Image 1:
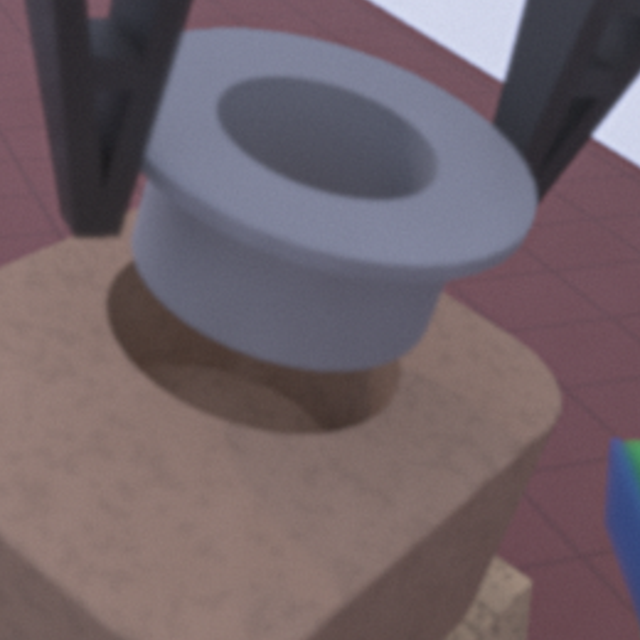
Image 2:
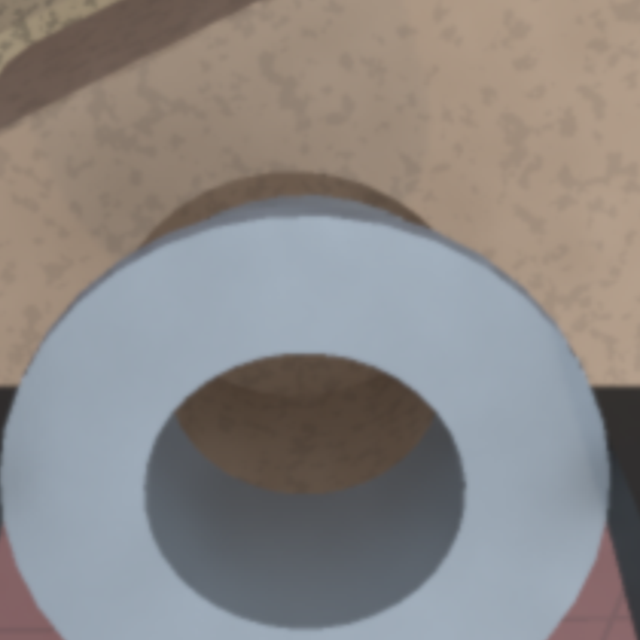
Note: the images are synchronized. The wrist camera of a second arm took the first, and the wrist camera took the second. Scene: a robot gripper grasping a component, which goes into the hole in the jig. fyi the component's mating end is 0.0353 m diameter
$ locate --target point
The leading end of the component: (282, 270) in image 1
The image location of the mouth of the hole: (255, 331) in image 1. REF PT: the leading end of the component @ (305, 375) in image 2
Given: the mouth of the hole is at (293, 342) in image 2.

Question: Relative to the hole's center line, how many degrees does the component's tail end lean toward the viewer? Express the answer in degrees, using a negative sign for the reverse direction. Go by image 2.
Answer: 0
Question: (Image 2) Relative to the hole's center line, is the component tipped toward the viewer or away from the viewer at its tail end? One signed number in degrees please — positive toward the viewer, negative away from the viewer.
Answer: 0
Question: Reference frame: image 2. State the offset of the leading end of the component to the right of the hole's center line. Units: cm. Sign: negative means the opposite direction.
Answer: 0.11
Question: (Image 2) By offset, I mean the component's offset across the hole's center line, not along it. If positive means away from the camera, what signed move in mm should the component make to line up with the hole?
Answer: +2.8 mm
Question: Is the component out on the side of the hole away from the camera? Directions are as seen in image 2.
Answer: No
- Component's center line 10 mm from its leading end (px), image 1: (307, 198)
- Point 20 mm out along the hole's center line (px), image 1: (302, 191)
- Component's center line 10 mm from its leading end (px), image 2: (304, 436)
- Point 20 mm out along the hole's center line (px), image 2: (291, 458)
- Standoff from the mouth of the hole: 1.11 cm
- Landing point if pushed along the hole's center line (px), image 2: (305, 316)
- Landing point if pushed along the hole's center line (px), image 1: (257, 346)
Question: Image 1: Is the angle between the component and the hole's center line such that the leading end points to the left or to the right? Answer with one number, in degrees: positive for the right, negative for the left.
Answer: 0
